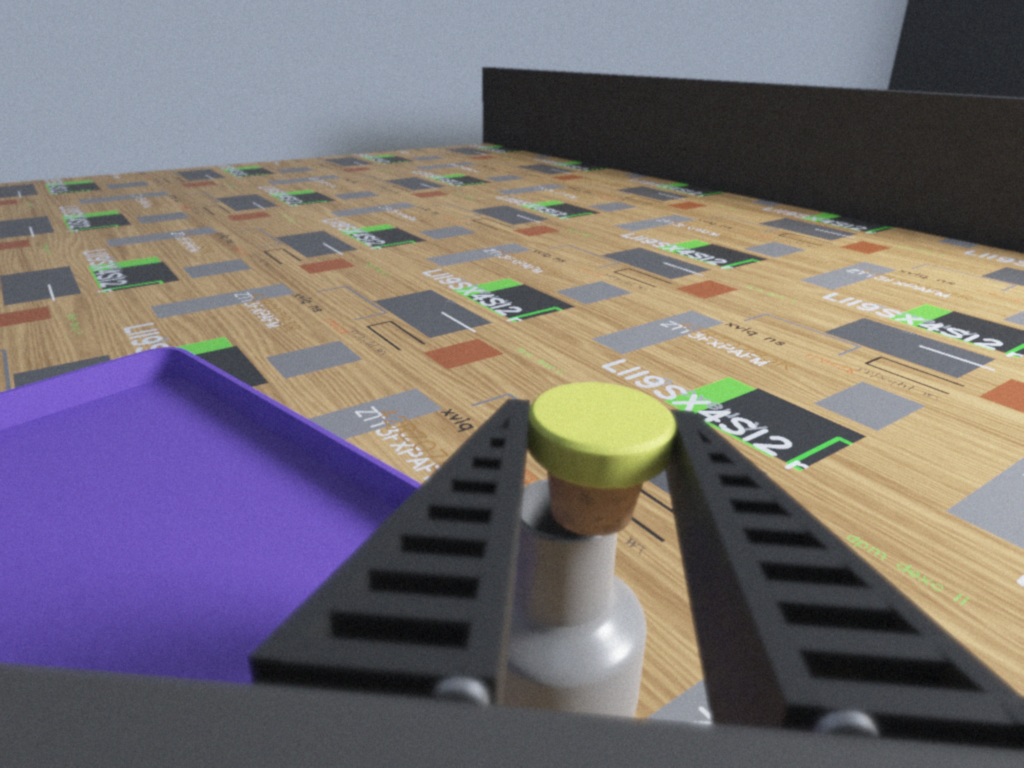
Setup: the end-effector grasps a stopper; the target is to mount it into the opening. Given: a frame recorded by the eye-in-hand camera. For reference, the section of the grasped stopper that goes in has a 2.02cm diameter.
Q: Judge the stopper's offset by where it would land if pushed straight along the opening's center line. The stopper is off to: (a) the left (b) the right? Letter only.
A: b
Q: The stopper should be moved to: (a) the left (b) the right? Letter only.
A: a
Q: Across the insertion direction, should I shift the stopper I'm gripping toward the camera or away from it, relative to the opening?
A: I should shift it away from the camera.
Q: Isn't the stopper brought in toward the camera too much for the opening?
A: Yes
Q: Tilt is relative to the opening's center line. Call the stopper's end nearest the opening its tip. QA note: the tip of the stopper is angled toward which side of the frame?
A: Left
